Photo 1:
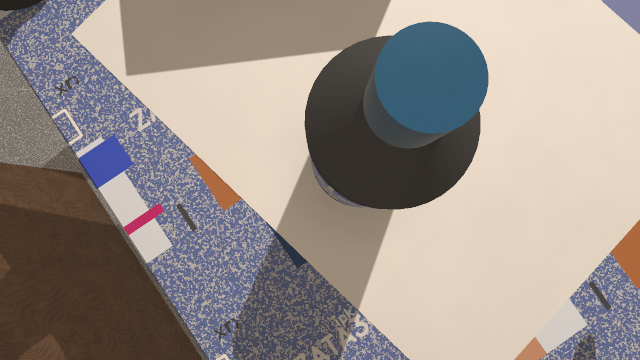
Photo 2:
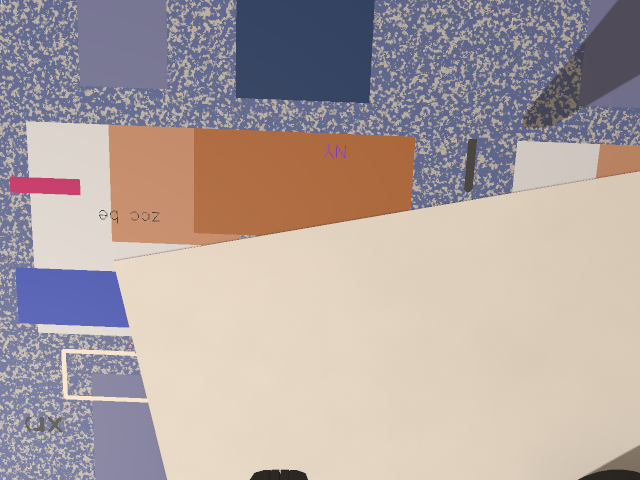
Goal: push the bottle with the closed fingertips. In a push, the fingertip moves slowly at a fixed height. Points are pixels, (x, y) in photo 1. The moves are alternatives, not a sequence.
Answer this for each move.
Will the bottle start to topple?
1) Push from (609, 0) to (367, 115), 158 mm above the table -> Yes
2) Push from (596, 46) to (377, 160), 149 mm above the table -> Yes
